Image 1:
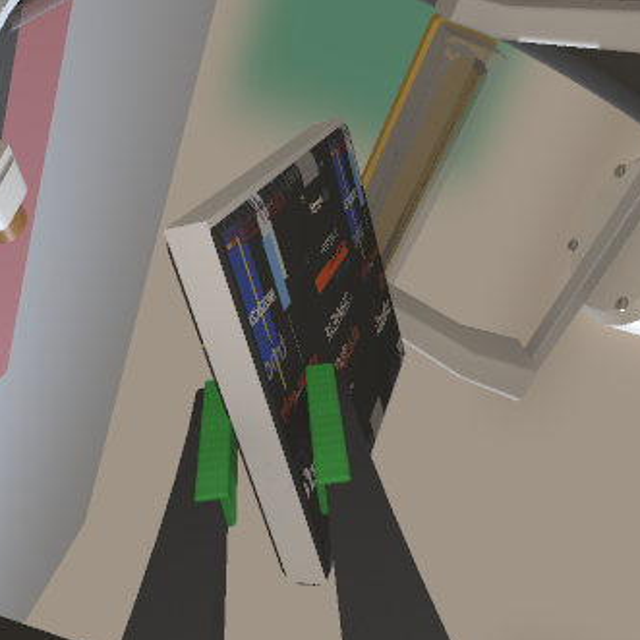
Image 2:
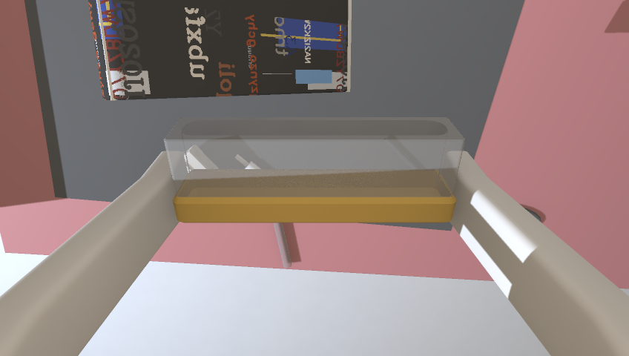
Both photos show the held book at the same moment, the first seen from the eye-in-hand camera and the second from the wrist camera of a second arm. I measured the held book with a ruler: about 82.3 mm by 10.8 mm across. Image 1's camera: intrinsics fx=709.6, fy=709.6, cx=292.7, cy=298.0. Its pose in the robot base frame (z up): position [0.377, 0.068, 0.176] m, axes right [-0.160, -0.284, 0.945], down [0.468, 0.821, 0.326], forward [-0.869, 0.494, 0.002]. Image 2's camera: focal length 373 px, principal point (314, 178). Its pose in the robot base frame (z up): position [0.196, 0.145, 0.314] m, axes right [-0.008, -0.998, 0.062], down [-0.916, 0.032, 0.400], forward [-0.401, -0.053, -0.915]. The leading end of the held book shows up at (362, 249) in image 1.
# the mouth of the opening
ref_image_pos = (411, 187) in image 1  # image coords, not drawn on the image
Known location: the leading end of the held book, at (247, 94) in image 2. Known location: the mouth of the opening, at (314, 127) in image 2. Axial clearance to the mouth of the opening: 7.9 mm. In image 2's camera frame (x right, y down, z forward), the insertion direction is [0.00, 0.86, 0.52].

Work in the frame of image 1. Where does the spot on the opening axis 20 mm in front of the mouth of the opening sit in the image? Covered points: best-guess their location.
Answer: (419, 213)
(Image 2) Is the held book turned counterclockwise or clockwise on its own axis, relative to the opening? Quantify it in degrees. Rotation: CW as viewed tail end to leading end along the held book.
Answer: counterclockwise, 38 deg
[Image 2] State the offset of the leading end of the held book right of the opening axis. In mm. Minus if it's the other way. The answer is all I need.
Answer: -20.9
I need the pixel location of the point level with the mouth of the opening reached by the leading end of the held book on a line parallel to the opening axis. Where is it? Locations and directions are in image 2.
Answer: (249, 118)
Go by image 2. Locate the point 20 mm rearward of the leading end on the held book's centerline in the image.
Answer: (243, 28)
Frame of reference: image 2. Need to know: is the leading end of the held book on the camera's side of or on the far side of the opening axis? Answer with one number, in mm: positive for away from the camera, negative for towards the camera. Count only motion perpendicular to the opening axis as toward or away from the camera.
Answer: 10.0
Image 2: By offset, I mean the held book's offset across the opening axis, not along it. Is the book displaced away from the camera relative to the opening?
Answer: Yes
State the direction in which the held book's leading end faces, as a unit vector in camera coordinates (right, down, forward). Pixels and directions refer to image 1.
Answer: [0.30, -0.40, 0.86]
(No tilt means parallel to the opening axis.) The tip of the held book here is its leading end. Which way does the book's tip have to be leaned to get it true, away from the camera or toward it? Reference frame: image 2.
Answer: Away
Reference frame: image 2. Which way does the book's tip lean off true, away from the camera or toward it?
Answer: Toward
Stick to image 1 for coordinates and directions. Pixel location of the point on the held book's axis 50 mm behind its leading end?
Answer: (319, 317)
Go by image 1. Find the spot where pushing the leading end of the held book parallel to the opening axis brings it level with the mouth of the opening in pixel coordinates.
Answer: (361, 238)
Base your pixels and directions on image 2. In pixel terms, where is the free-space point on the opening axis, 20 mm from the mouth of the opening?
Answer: (314, 63)
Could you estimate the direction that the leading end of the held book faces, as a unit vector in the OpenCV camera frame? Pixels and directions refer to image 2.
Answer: [0.01, 0.97, 0.26]
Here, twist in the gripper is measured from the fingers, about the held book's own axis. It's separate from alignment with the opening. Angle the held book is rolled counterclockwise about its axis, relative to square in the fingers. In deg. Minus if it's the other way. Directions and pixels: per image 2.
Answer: 8
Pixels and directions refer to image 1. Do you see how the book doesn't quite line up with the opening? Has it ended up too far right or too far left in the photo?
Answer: It's ended up too far left.
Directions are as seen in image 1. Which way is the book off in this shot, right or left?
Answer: It's off to the left.
